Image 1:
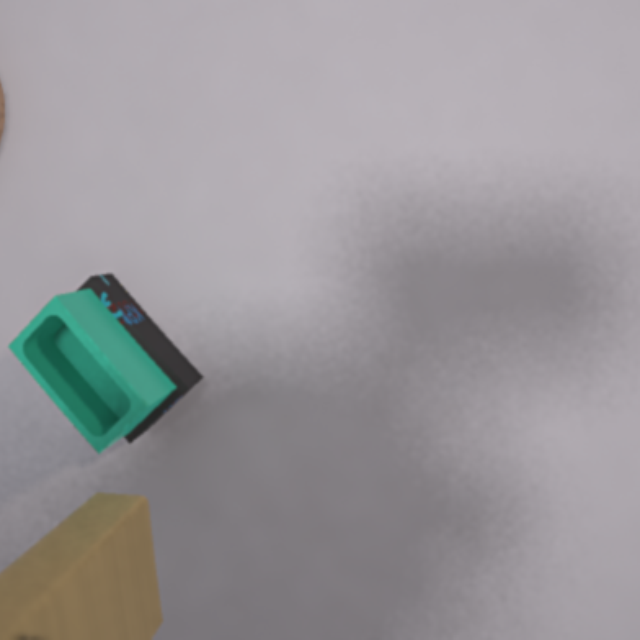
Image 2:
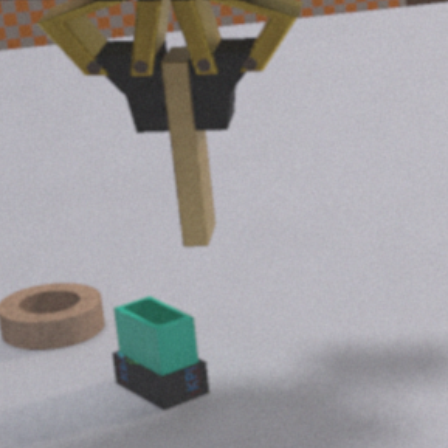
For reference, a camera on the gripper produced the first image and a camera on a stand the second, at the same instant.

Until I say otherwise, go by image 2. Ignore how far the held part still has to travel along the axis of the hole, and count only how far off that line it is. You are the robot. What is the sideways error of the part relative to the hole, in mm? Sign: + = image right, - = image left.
+19 mm

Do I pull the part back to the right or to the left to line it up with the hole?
left

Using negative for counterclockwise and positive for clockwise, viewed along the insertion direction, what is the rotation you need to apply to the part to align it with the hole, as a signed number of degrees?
-42°

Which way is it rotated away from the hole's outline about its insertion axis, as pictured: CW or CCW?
CW

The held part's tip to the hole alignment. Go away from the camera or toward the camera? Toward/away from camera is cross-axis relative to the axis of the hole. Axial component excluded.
away

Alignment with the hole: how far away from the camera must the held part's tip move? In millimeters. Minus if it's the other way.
26
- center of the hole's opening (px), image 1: [75, 376]
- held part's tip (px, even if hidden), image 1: [128, 559]
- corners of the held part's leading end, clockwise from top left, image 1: [96, 493], [146, 497], [161, 621], [113, 616]
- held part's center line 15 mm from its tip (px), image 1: [92, 601]
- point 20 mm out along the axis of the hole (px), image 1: [30, 395]
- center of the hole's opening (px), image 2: [153, 311]
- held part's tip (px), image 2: [199, 235]
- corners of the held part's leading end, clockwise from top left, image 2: [192, 225], [215, 224], [207, 246], [183, 247]
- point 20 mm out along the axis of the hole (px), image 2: [147, 262]
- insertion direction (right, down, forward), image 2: [-0.01, 0.92, 0.40]
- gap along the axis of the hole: 38 mm
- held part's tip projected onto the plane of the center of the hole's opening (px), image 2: [210, 333]
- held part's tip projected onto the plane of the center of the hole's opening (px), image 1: [192, 484]
